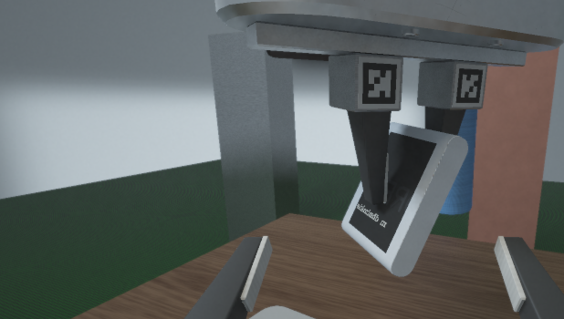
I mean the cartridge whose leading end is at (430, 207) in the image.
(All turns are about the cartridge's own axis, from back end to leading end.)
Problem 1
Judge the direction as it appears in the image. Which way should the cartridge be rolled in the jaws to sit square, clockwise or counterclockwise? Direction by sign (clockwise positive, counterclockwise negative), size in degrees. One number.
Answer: -28
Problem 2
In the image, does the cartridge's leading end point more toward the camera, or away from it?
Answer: Toward
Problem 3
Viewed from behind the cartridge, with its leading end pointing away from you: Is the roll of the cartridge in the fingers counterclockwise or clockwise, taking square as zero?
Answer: Counterclockwise
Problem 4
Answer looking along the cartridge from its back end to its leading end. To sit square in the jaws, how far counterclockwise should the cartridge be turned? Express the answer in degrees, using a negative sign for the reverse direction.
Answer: -28
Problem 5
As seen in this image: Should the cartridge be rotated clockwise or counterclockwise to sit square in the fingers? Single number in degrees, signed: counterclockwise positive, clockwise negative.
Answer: 28
